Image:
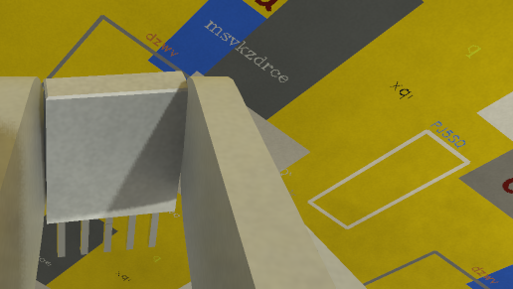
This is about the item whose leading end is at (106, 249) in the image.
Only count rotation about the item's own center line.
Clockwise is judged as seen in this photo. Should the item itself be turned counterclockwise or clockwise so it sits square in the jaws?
Clockwise
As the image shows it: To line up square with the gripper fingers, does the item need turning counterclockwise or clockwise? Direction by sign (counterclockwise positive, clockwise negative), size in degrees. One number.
-10.0
